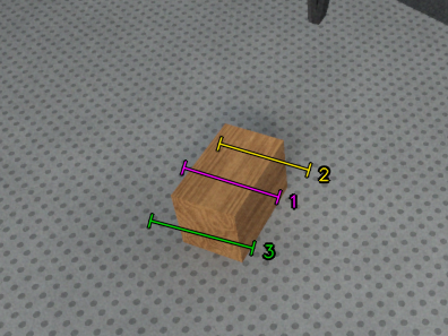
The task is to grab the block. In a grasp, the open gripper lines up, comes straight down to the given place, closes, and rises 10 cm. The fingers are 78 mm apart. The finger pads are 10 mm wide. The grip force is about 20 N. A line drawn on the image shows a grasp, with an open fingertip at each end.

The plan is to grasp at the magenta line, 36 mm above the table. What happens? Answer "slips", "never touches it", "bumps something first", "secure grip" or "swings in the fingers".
secure grip
